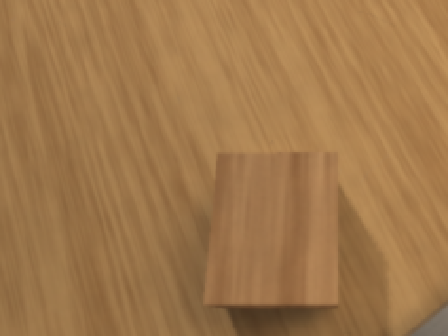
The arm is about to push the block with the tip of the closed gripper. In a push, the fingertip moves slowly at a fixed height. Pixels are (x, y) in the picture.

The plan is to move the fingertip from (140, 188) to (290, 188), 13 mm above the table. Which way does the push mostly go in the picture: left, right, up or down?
right

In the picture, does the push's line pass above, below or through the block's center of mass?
Above it

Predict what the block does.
It slides, and turns clockwise by about 50° (seen from above).
